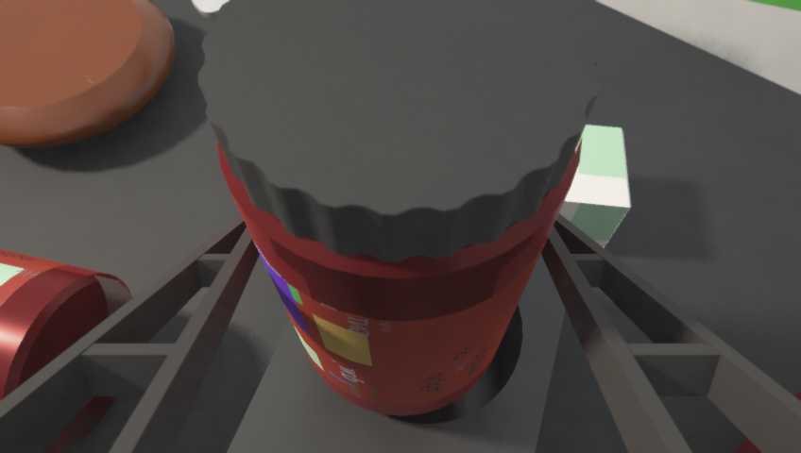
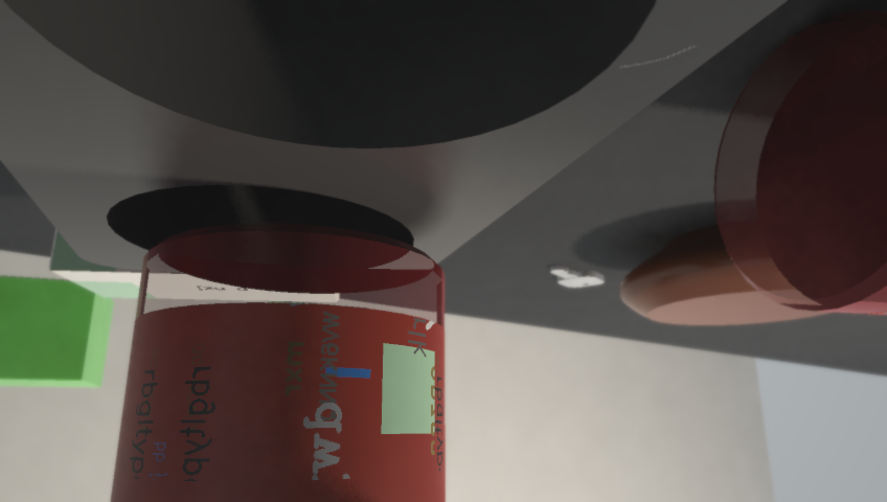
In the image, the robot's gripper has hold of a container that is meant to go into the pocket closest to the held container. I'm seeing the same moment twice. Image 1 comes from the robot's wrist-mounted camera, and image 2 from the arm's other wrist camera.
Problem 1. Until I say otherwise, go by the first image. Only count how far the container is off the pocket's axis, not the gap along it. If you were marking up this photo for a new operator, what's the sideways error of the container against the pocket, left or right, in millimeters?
Left, 7.0 mm
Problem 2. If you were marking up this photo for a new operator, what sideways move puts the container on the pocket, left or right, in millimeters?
Right, 7.0 mm
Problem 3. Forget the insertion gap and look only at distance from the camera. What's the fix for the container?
Move it away from the camera.
